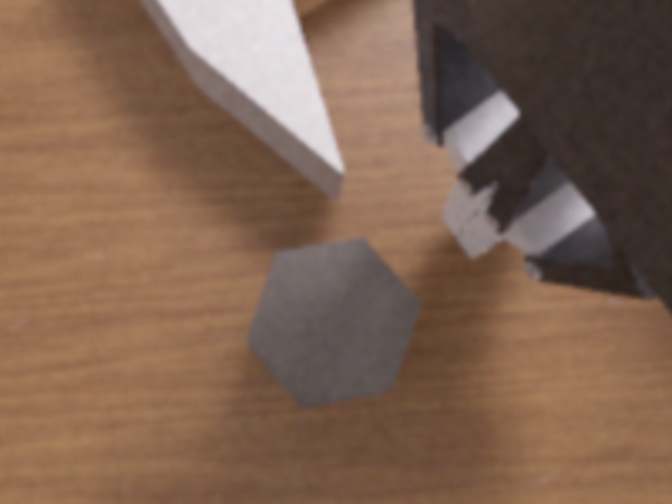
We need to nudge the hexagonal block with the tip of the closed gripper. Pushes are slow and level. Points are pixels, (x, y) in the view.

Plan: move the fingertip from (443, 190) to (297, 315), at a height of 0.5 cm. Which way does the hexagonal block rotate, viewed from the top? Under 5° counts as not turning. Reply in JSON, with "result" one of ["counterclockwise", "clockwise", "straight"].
{"result": "counterclockwise"}
